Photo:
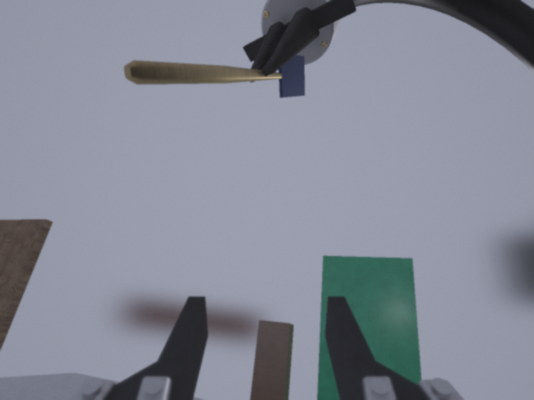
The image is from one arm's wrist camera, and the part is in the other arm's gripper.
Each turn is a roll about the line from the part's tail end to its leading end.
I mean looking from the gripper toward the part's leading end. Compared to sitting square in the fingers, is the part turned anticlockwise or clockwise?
anticlockwise
